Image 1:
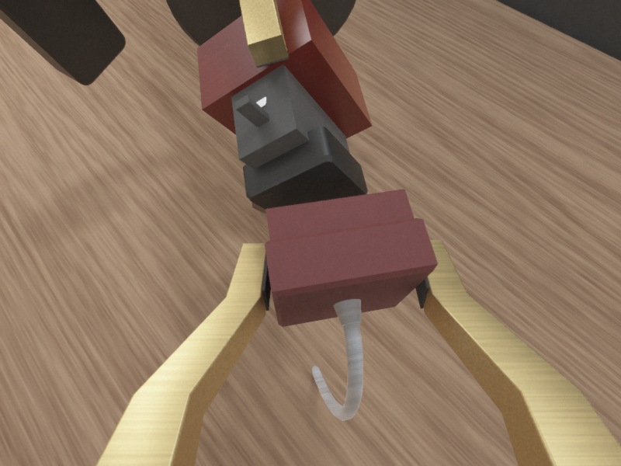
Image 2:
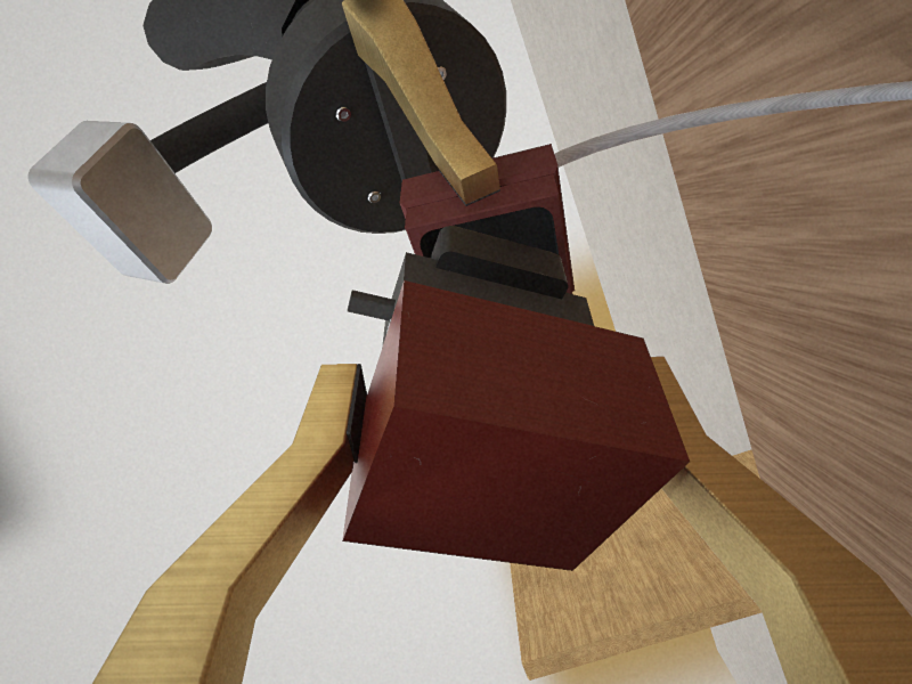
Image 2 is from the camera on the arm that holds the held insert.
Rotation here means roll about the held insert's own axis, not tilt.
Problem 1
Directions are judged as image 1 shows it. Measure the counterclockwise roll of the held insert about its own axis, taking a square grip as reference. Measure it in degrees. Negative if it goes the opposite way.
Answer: 19
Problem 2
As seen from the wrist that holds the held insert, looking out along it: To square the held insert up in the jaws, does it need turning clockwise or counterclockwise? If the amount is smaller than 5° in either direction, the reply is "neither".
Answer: Counterclockwise
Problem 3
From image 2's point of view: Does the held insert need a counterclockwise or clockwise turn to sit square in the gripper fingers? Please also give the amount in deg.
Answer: Counterclockwise, 19°
